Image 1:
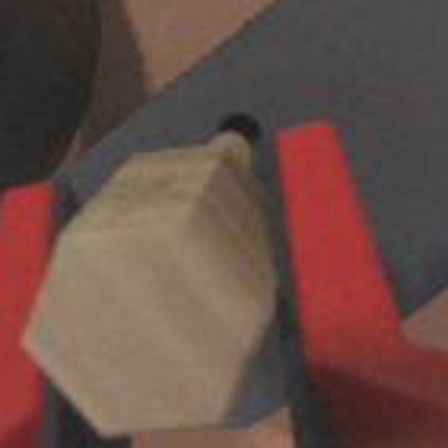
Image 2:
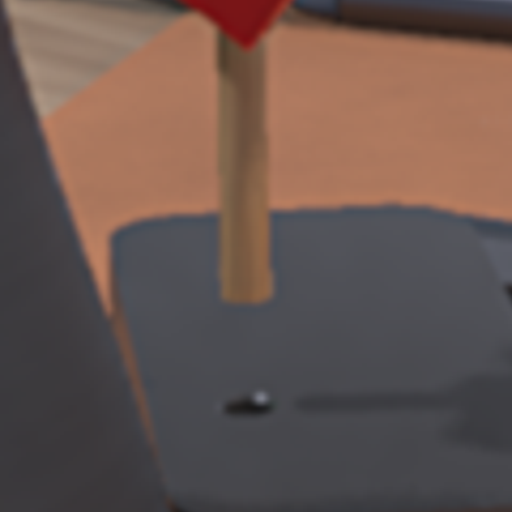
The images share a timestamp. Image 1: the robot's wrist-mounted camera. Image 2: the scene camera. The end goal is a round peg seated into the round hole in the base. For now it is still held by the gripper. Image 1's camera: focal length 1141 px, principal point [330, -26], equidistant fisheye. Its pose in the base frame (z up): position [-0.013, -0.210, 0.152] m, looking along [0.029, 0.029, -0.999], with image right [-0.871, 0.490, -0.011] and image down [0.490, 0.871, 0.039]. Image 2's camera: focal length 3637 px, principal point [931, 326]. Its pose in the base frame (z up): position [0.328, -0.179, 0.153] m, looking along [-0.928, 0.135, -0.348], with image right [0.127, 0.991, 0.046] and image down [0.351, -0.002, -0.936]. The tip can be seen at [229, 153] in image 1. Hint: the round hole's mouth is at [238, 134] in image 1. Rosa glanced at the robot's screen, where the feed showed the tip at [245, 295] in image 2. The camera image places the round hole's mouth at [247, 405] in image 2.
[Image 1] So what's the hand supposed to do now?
It's lined up and straight, so push it straight in.

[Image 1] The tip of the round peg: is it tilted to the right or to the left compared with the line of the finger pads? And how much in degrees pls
0°
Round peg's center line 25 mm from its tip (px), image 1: [200, 213]
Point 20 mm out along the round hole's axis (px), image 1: [219, 172]
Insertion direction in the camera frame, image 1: [0.01, -0.04, 1.00]
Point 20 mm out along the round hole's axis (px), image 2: [243, 201]
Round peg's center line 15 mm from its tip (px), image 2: [242, 139]
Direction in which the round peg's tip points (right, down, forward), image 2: [-0.05, 0.94, 0.34]
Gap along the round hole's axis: 10.9 mm
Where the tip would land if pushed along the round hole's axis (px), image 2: [248, 405]
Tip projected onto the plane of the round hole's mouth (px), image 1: [239, 134]
